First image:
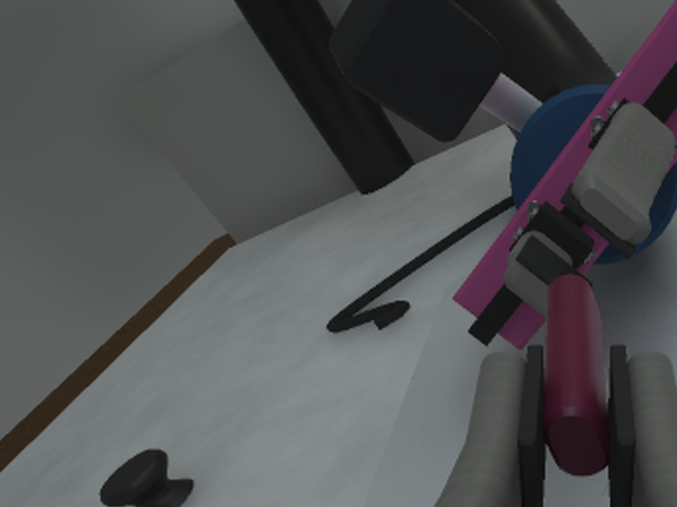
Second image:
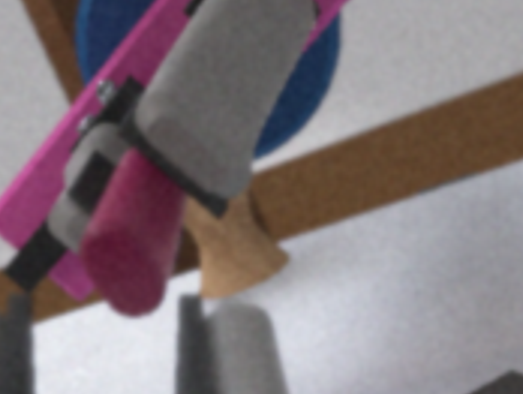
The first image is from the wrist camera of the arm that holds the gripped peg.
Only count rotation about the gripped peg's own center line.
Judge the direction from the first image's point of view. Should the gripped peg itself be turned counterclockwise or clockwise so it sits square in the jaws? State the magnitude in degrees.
19 degrees clockwise
